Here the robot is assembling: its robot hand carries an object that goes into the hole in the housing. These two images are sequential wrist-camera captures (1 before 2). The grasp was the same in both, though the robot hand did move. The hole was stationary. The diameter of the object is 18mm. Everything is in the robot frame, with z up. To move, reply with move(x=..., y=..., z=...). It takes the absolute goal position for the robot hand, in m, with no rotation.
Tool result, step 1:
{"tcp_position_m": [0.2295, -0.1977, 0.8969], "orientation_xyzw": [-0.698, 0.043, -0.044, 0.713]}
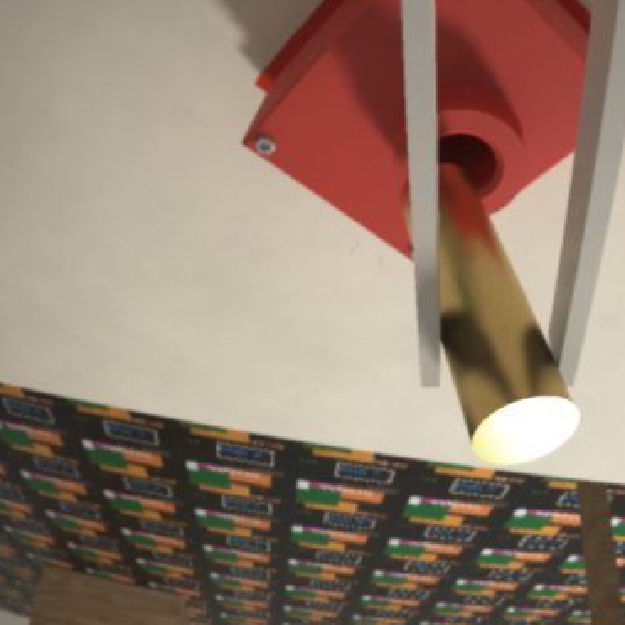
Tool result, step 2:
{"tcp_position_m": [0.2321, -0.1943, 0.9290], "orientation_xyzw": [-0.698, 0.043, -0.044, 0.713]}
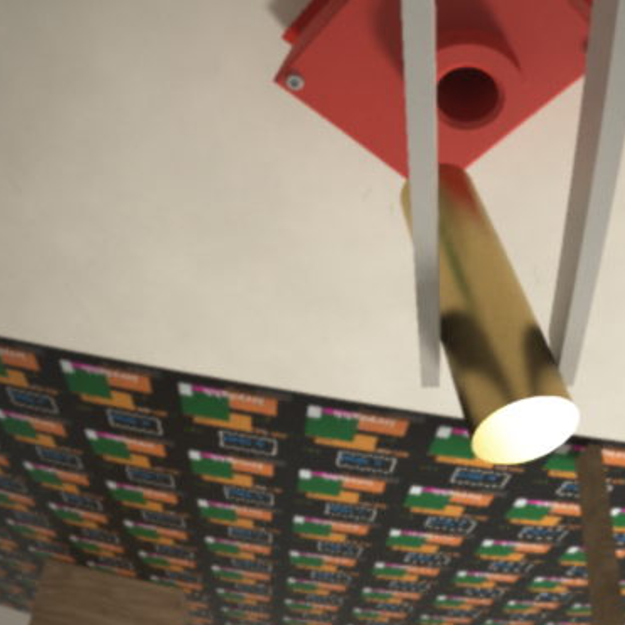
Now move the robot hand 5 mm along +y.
move(x=0.2321, y=-0.1893, z=0.9290)
